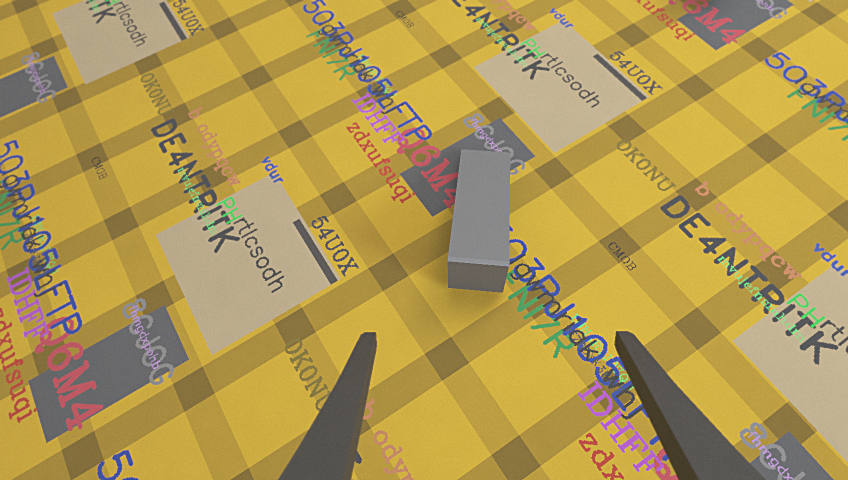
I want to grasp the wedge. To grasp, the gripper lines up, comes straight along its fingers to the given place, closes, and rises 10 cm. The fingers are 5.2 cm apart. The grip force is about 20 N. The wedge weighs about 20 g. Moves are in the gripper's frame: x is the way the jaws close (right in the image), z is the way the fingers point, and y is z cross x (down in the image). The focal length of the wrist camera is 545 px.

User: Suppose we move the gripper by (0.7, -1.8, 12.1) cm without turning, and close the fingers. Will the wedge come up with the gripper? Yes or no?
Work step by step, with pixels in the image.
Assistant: Open fingertips: (424, 138) and (551, 136)
Their height above the table: 2.8 cm
Way in: clear.
Between the pads: nothing. They close 1.8 cm to the side of it.
Answer: No

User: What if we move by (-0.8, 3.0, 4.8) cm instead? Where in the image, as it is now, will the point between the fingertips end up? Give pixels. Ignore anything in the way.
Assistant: (455, 334)

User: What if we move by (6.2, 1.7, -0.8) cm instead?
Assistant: (787, 423)
